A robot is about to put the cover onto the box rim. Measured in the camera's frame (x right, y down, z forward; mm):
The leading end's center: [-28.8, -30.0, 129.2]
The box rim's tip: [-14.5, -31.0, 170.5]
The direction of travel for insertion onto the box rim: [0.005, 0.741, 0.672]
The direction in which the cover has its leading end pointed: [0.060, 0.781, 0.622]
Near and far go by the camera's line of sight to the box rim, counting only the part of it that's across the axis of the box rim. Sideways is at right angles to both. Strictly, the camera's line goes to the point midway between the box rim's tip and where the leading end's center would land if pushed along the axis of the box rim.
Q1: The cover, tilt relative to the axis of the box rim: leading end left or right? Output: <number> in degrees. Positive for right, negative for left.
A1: 2
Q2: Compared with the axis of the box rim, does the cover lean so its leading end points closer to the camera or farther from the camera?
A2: Closer
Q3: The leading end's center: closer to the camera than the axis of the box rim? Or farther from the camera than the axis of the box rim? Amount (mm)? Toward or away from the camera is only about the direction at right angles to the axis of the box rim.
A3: 28 mm closer
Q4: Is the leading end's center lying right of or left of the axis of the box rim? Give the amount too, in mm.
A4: 19 mm left
